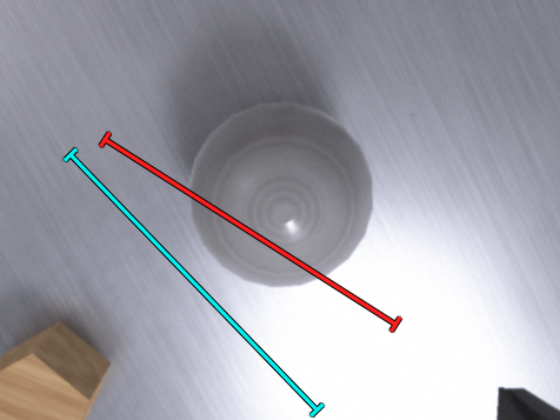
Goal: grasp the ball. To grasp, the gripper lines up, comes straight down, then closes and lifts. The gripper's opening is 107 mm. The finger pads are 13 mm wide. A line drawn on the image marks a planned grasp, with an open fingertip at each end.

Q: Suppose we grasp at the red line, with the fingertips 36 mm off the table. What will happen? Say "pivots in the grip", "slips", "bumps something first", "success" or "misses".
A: success
